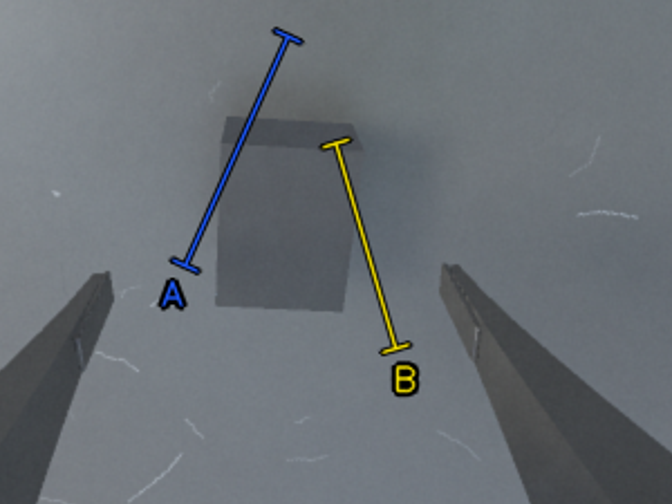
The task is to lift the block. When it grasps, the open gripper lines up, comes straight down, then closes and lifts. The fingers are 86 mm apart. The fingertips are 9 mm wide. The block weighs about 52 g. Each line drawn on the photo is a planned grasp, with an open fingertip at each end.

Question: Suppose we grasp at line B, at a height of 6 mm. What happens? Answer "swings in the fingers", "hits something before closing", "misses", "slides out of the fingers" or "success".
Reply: hits something before closing
